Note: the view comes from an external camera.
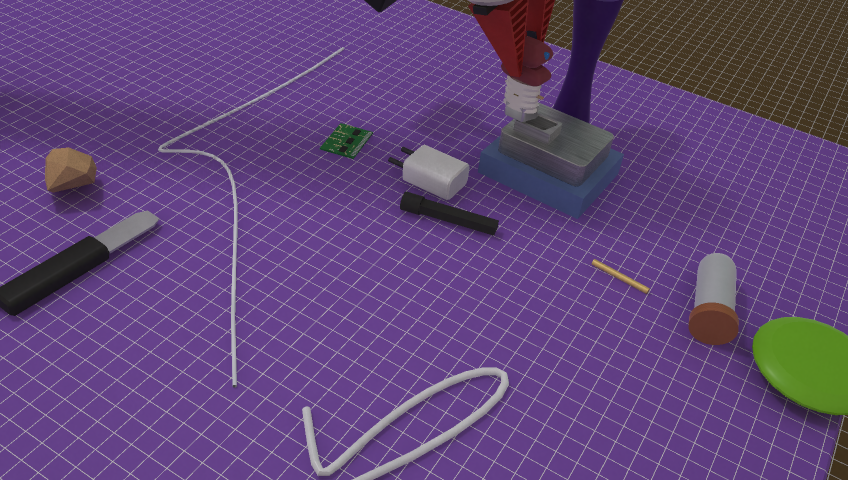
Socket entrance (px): [538, 121]
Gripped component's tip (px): [518, 114]
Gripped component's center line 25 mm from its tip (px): [523, 87]
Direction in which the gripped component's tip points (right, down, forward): [-0.07, 0.77, 0.63]
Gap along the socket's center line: 3 mm
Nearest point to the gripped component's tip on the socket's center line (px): [539, 118]
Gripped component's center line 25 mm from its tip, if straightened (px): [523, 88]
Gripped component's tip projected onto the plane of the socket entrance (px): [517, 118]
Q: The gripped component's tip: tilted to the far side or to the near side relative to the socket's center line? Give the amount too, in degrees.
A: Near side, 2.0°
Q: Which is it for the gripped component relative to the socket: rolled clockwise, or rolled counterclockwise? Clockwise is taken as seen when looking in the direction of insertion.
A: Clockwise
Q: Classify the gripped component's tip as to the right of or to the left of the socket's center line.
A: Left
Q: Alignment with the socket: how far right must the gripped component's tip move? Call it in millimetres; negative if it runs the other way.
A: +17
